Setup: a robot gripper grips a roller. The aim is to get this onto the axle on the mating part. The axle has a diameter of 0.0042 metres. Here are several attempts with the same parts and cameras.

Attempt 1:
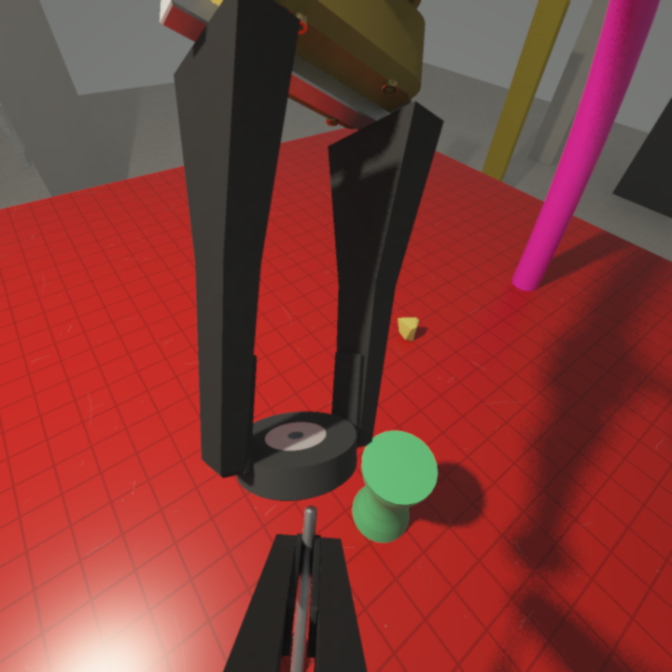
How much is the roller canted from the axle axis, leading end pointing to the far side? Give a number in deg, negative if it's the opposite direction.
8

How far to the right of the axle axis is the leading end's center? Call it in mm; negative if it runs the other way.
-5.5

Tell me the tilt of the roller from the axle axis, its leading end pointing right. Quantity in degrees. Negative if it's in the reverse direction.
8

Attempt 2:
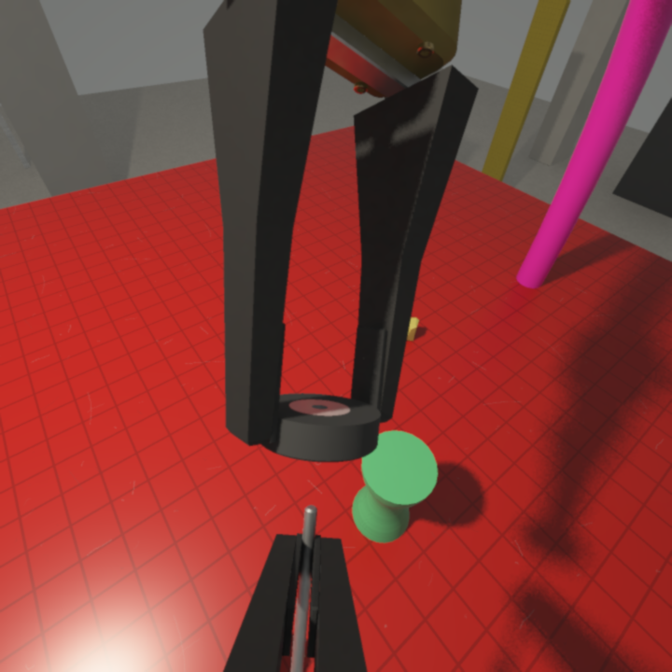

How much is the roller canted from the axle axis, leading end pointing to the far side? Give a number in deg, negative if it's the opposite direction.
0

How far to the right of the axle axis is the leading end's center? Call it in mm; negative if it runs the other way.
-0.1

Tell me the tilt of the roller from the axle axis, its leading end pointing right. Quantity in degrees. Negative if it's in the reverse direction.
0

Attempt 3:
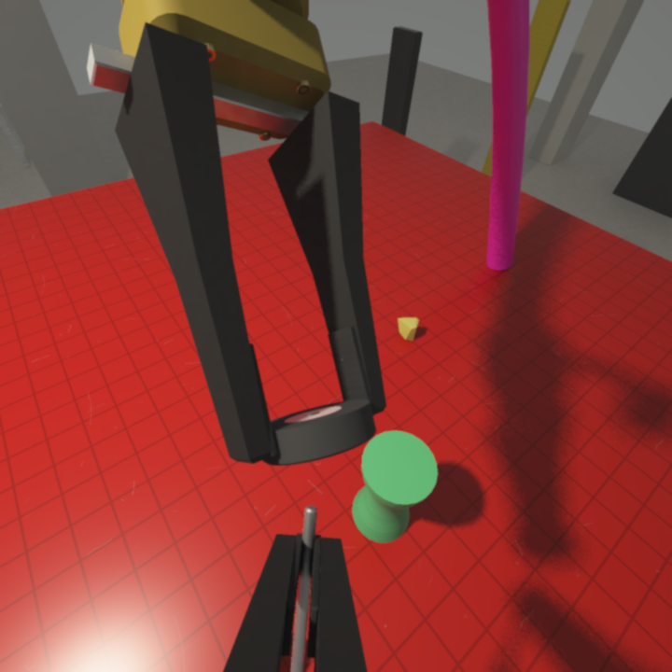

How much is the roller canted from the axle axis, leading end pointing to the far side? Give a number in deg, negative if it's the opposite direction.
-7

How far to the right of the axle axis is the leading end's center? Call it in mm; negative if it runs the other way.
1.1

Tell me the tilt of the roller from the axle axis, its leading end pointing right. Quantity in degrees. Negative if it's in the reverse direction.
18
